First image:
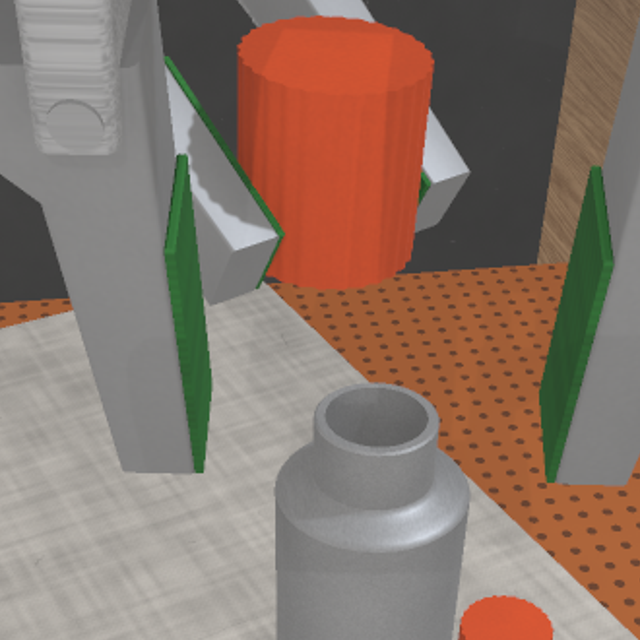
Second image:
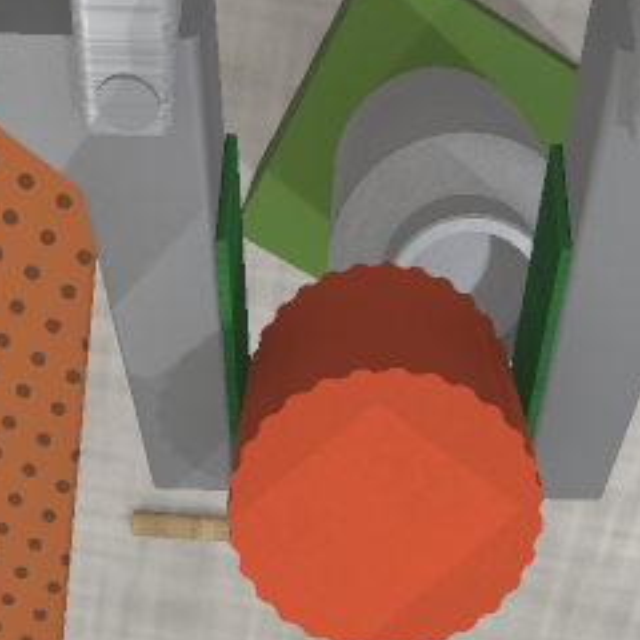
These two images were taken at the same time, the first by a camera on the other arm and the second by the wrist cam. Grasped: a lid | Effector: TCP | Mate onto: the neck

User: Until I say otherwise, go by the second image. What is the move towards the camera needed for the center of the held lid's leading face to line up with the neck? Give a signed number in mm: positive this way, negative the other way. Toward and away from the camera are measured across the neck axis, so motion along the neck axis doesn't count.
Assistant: -3
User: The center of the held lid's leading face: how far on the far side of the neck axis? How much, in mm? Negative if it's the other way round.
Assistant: -3
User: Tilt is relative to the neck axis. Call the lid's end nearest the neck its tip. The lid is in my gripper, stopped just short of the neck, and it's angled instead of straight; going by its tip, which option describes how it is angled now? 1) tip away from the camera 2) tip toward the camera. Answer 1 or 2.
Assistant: 2
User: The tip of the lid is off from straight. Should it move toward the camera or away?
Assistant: away
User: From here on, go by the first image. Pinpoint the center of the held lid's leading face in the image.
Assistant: (324, 243)
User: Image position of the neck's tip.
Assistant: (376, 416)
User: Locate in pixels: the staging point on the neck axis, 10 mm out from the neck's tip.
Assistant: (379, 370)
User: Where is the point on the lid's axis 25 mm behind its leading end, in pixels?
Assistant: (334, 86)
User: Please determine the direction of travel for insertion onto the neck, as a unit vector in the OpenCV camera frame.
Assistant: [-0.03, 0.72, 0.69]
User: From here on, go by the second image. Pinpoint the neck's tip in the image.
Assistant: (469, 305)
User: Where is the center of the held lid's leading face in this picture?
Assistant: (379, 392)
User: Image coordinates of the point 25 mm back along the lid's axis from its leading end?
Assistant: (383, 495)
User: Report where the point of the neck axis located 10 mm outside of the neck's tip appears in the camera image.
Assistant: (475, 327)
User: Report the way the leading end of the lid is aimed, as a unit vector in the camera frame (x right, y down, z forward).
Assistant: [0.00, -0.53, 0.85]
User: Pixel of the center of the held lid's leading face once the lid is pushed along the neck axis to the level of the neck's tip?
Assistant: (374, 297)
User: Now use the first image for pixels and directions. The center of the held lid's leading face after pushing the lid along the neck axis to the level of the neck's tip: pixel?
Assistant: (321, 437)
